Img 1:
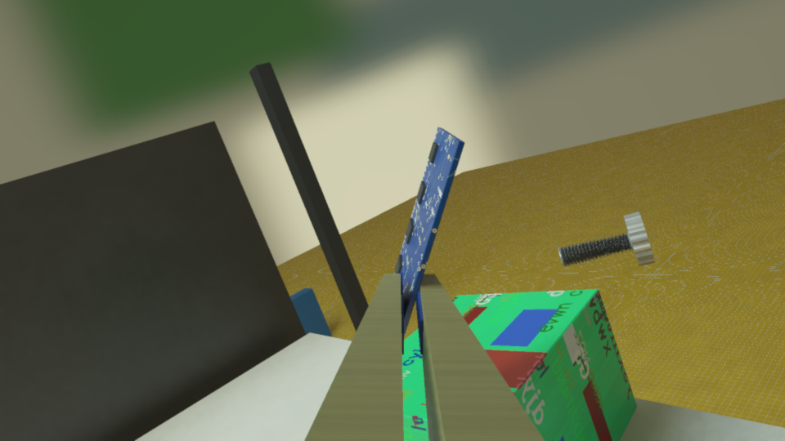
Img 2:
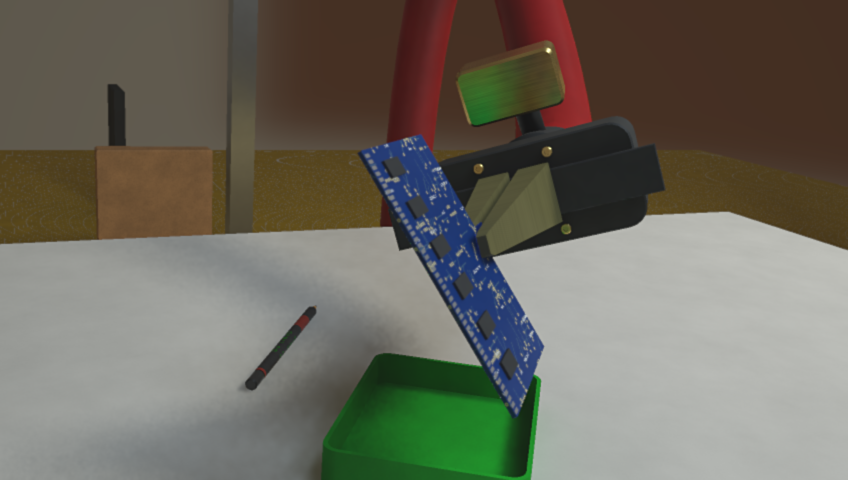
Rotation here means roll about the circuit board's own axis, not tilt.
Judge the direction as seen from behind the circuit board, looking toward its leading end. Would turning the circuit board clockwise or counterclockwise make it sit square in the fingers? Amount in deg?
15.9 deg counterclockwise
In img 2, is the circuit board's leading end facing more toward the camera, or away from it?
Toward
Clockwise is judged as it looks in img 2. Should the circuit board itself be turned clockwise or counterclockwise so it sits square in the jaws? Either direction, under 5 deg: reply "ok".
Clockwise
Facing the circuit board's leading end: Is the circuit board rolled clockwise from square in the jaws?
No
